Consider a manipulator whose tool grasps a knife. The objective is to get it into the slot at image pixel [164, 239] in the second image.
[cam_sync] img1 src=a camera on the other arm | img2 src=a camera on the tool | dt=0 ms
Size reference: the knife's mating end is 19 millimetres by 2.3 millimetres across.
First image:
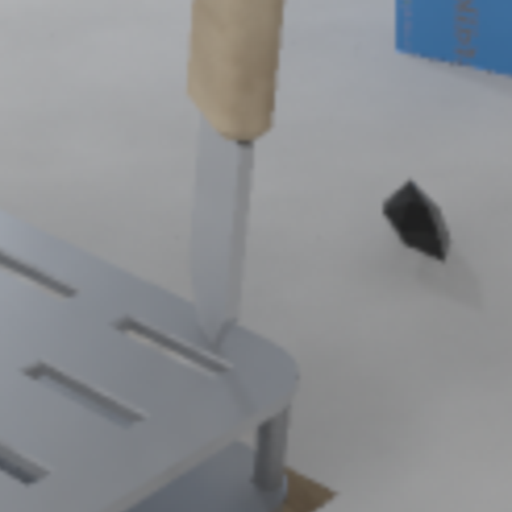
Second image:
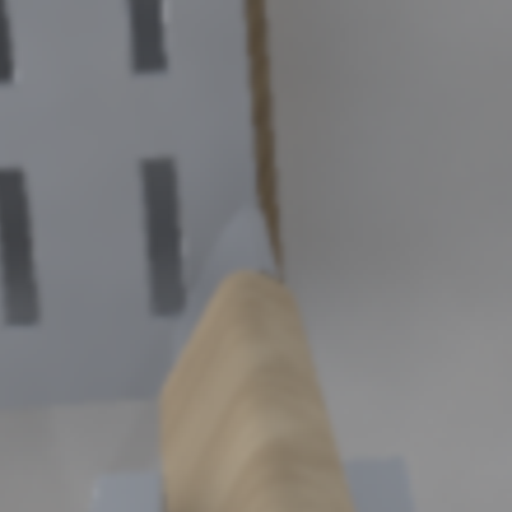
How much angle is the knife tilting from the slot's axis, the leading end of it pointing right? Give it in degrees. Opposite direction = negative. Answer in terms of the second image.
-2
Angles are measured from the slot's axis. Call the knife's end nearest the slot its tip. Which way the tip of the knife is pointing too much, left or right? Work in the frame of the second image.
It points too much to the left.
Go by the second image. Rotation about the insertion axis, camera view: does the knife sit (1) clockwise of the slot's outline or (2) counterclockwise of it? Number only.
1
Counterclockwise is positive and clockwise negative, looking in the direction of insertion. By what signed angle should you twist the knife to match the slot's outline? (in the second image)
+32°
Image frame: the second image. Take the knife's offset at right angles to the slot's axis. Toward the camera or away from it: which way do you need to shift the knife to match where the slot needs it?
Toward
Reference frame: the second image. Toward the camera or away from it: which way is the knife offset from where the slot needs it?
Away
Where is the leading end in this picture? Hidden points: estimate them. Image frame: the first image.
(209, 334)
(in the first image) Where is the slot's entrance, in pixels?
(170, 344)
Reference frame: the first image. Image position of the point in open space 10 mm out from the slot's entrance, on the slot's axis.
(173, 290)
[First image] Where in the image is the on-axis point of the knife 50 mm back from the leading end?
(234, 37)
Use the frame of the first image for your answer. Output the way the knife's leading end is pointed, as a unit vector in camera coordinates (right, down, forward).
[-0.12, 0.88, 0.46]
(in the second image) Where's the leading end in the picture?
(215, 255)
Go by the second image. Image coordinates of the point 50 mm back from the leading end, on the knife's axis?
(233, 390)
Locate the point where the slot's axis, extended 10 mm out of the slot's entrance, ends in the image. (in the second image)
(161, 262)
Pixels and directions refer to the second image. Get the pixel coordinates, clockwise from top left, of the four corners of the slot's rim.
(141, 162), (174, 159), (187, 315), (154, 317)
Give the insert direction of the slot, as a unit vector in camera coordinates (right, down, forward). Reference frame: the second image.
[-0.06, -0.27, 0.96]
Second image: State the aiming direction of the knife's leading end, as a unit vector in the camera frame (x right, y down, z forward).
[-0.10, -0.26, 0.96]
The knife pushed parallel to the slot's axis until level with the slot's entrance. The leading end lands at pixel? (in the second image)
(215, 254)
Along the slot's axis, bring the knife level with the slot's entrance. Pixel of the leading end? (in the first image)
(209, 335)
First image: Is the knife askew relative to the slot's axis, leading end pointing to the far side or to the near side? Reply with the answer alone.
Near side
